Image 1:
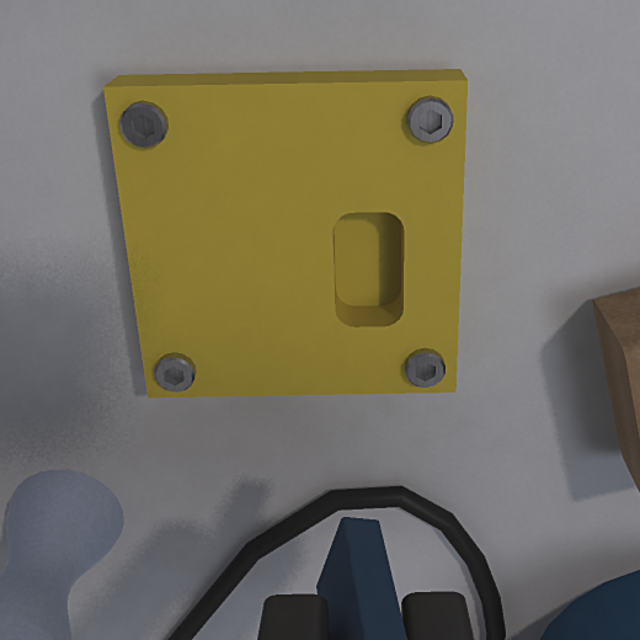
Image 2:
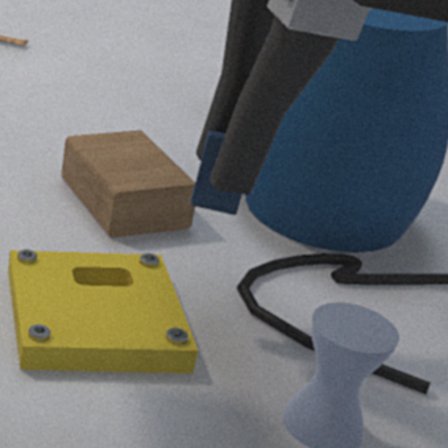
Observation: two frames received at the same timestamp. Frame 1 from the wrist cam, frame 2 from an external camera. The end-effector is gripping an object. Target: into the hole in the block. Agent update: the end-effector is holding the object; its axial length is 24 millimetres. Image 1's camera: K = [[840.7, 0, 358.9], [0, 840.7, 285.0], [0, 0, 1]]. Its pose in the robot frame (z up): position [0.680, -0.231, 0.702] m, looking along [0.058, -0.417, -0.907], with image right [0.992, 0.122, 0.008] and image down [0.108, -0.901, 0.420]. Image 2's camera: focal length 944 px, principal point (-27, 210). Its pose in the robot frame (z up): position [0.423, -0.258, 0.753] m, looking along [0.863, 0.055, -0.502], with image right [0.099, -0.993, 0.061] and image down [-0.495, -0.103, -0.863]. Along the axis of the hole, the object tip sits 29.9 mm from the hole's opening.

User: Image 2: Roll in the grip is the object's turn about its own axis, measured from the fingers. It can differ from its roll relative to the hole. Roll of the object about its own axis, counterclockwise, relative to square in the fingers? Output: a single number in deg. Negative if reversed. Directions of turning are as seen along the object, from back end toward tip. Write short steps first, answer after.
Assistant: Across its tip, its midline runs from (191, 203) to (234, 213)
Square in the fingers, that would run from (192, 205) to (233, 210)
So it's rolled about 17° clockwise
Final answer: -17

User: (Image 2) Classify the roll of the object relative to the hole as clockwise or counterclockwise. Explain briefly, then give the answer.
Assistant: Across its tip, its midline runs from (191, 203) to (234, 213)
Matched to the hole, that would run from (192, 205) to (233, 211)
So it's rolled about 17° clockwise
Final answer: clockwise

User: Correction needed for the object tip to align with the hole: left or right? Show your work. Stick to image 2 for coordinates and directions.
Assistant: Tip at (213, 208), hole at (102, 276)
Gap along the axis ≈ 29.9 mm
Pushed straight in, it lands at (196, 286)
Its miss has a component of 93.7 px right
Scale that way ≈ 3.06 px/mm
Offset = 93.7 / 3.06 = 30.6 mm
Final answer: left

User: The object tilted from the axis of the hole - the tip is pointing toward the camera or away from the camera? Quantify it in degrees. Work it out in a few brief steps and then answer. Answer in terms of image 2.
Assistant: If it were straight, the object would be seen about 62° from end-on
It's seen about 72° from end-on
Its back end leans 72 - 62 = 10° away from the camera, so its tip points toward the camera
Final answer: toward, 10°

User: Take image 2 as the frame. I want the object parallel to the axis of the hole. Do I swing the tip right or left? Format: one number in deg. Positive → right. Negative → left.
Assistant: 3

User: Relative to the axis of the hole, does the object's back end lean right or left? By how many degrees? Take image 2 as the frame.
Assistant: right, 3°
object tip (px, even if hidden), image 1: (346, 551)
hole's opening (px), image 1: (369, 271)
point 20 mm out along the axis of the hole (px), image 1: (371, 329)
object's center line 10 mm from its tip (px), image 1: (357, 609)
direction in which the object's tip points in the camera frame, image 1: [-0.16, -0.50, 0.85]
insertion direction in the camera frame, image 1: [-0.01, -0.42, 0.91]
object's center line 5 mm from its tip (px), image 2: (216, 193)
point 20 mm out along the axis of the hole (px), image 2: (110, 225)
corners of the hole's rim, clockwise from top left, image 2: (70, 266), (129, 267), (135, 286), (75, 285)
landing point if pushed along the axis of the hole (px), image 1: (347, 431)

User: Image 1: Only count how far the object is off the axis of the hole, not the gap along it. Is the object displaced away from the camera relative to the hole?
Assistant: Yes

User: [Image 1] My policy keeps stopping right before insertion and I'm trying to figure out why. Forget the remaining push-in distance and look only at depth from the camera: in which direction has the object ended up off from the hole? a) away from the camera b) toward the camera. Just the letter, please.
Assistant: a
